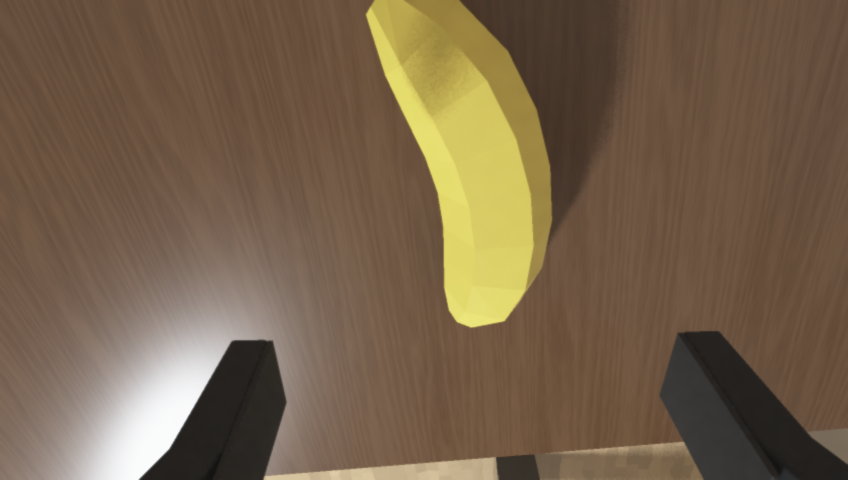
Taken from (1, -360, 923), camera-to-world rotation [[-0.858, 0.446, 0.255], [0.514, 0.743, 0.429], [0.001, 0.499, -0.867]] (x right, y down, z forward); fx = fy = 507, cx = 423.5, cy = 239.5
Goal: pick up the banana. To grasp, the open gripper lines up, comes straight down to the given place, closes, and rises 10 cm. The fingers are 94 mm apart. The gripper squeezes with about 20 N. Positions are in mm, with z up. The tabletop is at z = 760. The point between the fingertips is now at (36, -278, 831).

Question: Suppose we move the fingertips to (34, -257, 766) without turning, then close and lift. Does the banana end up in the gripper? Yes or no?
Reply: Yes

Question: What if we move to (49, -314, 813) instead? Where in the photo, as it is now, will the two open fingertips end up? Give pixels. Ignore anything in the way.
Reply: (167, 246) and (541, 238)

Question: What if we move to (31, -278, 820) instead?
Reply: (306, 333) and (670, 326)

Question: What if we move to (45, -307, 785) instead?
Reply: (231, 210) and (543, 203)

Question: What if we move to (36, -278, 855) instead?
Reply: (251, 457) and (717, 449)

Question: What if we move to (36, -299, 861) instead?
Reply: (162, 414) and (699, 405)

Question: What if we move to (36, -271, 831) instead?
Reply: (296, 387) and (675, 380)
